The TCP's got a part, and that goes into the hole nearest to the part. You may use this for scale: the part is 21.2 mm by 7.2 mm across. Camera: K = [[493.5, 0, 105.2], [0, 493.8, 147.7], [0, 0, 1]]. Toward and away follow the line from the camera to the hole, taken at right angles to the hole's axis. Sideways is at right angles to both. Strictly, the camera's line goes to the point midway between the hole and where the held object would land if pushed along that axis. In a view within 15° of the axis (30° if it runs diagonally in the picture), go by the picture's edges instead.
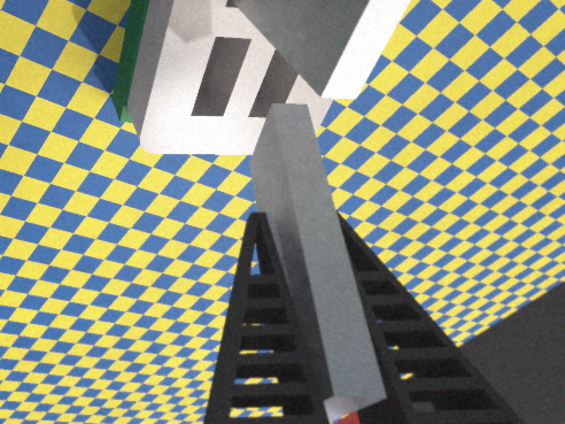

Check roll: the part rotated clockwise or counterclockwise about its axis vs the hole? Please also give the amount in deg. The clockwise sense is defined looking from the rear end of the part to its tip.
11° counterclockwise
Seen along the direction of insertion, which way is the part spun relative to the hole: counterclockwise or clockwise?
It's spun counterclockwise.
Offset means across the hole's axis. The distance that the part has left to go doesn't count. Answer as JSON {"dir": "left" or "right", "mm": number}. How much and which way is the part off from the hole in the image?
{"dir": "right", "mm": 3.2}
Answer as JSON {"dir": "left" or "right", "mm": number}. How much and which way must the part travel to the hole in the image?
{"dir": "left", "mm": 3.2}
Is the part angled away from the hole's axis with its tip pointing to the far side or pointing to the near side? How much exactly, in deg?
4° to the near side
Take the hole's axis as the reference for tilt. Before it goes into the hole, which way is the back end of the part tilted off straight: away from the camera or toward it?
The back end is tilted 4° away from the camera.
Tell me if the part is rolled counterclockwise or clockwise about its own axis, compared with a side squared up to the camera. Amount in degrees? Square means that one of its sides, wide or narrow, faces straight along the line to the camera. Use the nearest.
21° clockwise
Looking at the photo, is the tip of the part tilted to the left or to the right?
To the right.
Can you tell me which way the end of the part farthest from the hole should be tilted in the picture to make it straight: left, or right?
Right
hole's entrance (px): (219, 79)
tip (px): (275, 135)
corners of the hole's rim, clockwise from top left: (215, 36), (251, 38), (223, 116), (190, 115)
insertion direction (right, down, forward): [-0.18, -0.63, 0.75]
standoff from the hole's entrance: 26.4 mm
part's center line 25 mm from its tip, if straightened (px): (336, 218)
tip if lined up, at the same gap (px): (261, 141)
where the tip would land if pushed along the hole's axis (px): (231, 73)
